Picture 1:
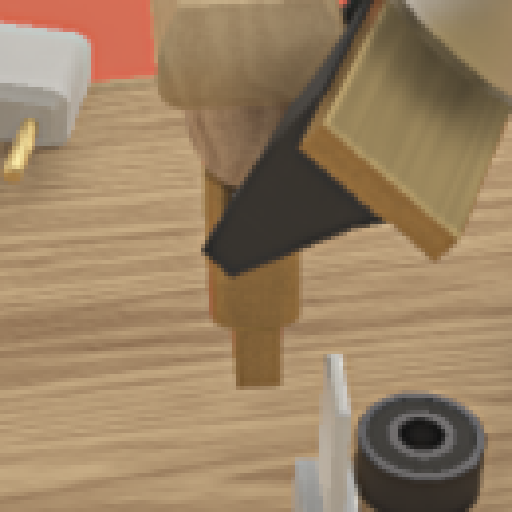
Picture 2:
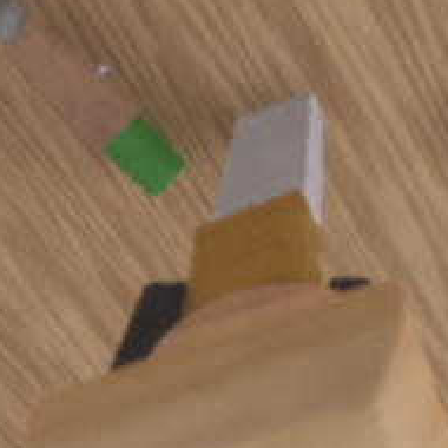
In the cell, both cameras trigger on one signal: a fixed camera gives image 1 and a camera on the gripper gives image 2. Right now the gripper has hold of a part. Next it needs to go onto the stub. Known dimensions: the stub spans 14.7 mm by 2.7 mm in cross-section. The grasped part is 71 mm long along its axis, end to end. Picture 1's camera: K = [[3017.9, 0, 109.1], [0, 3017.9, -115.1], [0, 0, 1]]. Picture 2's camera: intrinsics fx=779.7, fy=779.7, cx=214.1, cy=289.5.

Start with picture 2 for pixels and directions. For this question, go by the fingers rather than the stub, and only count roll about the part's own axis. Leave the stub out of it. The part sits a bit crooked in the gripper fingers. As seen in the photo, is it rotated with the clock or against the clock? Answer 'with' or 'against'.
against
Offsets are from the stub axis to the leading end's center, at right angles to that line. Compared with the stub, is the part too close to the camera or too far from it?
Too close
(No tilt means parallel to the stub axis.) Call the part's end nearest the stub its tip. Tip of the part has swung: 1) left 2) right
1
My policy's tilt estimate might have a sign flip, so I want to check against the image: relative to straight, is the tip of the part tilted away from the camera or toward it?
The tip is tilted away from the camera.
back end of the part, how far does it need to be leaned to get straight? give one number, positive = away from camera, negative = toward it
+6°
